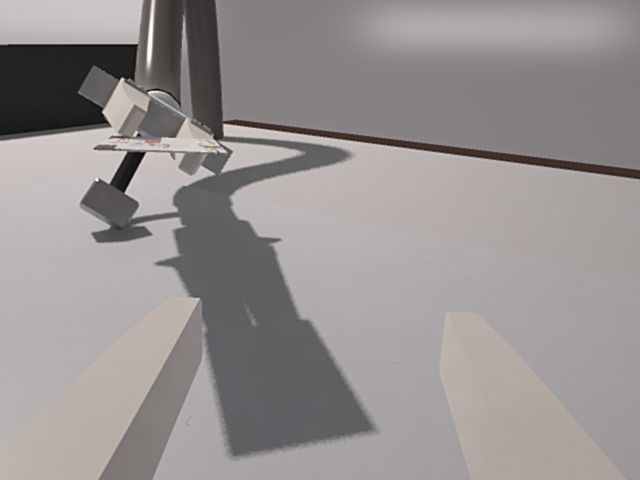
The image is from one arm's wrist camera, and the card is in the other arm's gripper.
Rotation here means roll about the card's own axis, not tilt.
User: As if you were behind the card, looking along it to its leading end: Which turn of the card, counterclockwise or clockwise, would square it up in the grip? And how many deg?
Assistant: 30° counterclockwise

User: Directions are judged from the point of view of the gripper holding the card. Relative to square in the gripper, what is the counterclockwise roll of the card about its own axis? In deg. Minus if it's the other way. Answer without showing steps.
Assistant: -30

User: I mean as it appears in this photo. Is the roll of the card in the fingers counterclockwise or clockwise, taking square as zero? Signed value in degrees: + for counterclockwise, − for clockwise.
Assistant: +30

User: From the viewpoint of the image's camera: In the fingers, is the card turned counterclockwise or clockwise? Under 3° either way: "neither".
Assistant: counterclockwise
